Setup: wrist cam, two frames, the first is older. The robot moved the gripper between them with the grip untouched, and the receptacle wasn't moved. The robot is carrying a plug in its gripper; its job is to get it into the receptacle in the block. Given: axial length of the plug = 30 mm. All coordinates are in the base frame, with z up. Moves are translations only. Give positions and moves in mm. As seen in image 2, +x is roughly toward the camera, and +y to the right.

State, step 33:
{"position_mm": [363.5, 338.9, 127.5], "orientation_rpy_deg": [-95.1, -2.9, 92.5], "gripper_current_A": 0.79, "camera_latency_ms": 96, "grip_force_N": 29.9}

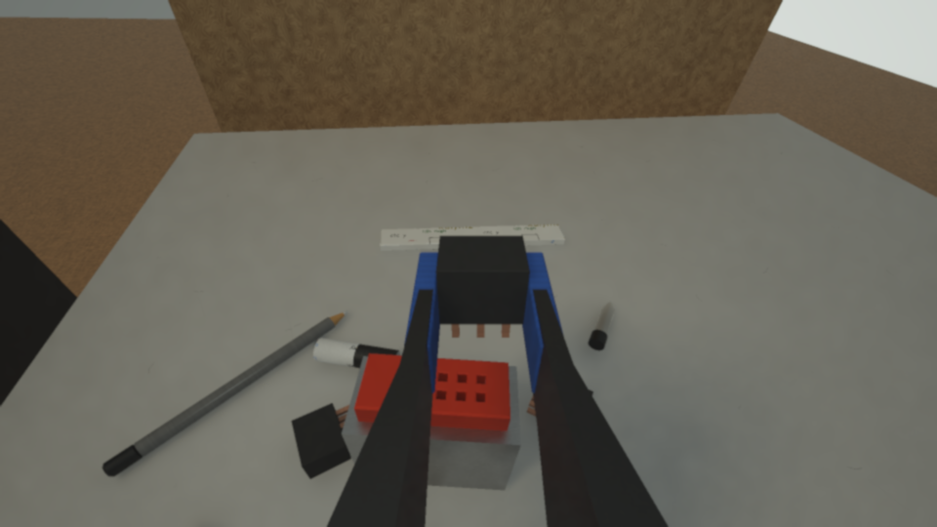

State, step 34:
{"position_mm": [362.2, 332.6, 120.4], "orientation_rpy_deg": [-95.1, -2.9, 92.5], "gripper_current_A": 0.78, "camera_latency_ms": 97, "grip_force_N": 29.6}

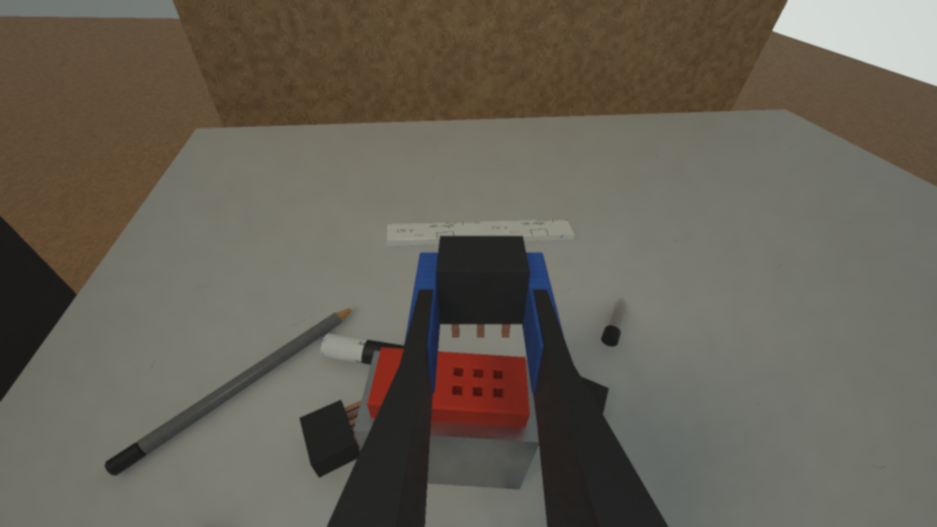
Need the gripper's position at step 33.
[363.5, 338.9, 127.5]

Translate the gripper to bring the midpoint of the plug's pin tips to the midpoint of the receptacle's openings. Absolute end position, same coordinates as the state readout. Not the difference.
[362.2, 334.3, 84.4]
